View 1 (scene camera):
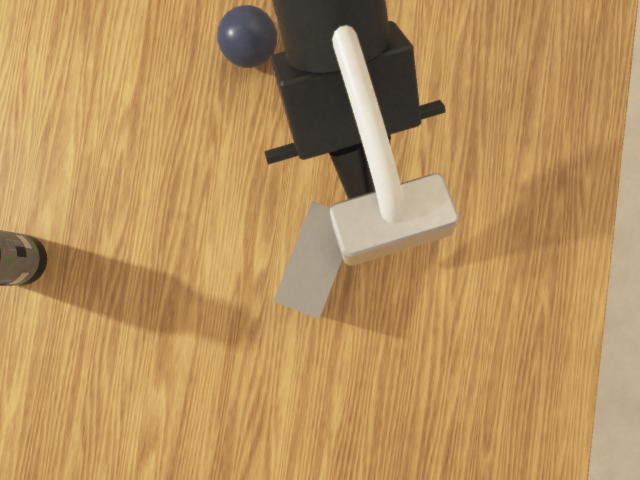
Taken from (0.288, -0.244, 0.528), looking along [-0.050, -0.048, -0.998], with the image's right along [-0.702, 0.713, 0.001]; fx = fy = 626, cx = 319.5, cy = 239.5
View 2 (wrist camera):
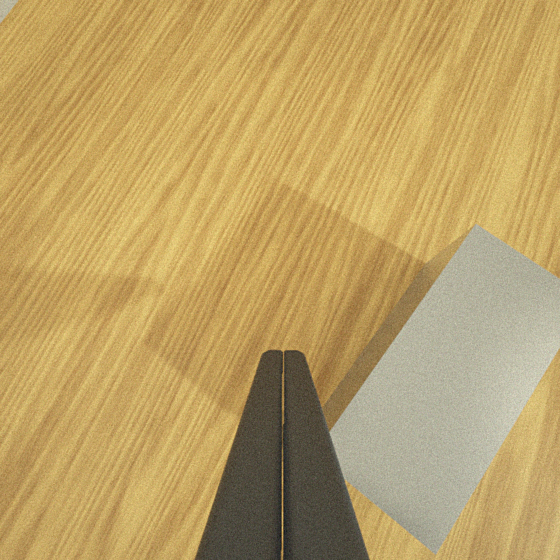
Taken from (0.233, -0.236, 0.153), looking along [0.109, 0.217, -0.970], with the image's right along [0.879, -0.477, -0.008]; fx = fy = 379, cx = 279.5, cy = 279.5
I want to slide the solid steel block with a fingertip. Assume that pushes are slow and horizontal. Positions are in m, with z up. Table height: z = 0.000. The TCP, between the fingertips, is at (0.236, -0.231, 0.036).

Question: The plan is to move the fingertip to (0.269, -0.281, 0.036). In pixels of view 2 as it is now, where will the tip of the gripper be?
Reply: (470, 458)

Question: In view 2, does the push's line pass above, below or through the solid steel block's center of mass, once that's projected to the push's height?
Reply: Below it

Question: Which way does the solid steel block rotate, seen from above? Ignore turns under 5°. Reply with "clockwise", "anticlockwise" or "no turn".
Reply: anticlockwise

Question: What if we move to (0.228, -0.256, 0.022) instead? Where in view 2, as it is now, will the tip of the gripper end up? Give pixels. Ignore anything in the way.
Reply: (297, 439)

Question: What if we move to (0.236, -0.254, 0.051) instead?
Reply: (326, 432)

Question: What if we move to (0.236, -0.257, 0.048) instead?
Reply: (331, 443)
